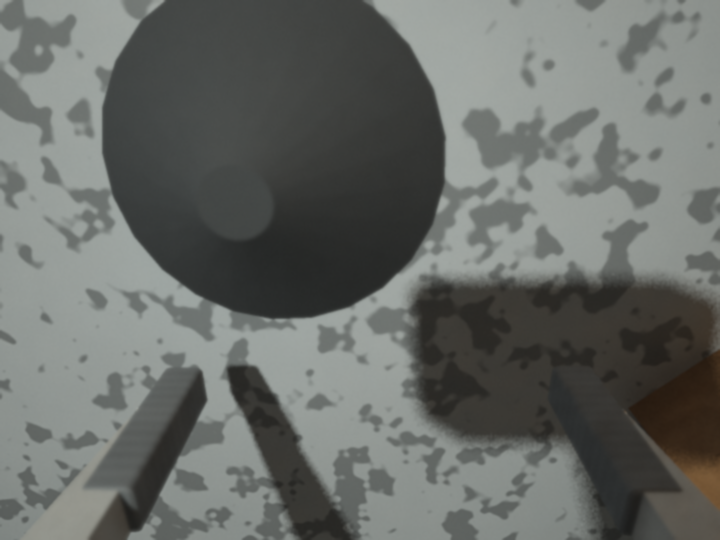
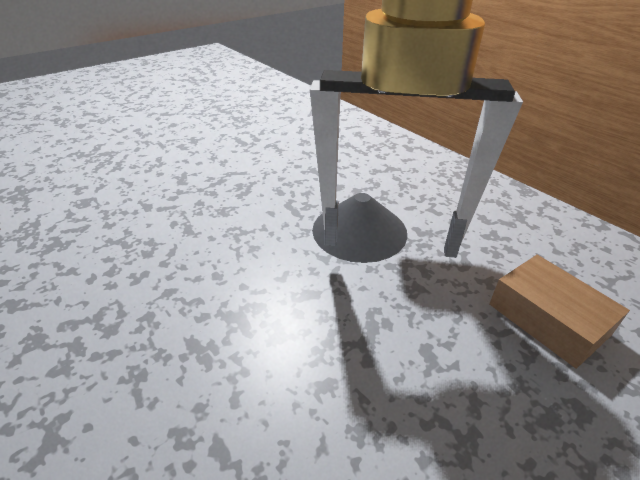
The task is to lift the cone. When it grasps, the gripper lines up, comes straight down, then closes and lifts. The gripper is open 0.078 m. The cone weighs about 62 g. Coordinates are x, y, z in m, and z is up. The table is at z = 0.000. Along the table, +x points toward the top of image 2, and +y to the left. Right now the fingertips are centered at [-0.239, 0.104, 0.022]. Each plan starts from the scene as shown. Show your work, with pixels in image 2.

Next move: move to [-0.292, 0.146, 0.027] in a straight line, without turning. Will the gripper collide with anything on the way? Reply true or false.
Path of the gripper's tip: [389, 247] to [333, 296]
Height above the table: 0.022 m to 0.027 m
Nothing is in the way.
Answer: false

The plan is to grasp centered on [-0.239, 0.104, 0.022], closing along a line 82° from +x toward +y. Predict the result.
Open fingertips: [336, 242] and [444, 252]
Their height above the table: 0.022 m
Way in: clear.
Between the pads: nothing. They close 0.024 m to the side of it.
Answer: The fingers miss it, and close on air.
